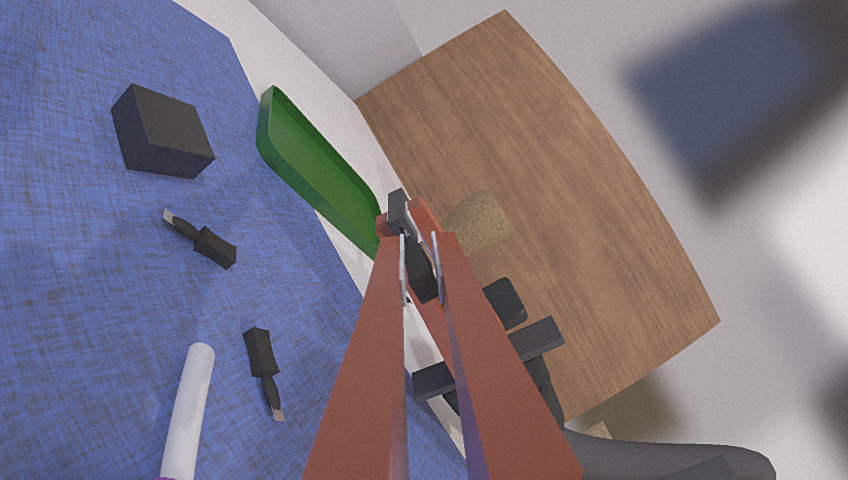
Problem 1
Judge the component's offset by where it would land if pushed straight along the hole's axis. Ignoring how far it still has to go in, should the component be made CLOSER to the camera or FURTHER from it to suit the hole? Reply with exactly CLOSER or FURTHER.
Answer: FURTHER

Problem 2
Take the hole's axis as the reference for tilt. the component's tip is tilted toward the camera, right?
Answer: no

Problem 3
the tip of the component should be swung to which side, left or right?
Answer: right

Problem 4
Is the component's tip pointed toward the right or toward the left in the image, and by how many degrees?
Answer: Toward the left, 6°

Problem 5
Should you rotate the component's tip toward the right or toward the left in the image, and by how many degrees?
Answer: Toward the right, 6°

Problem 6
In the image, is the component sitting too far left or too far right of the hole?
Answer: Right
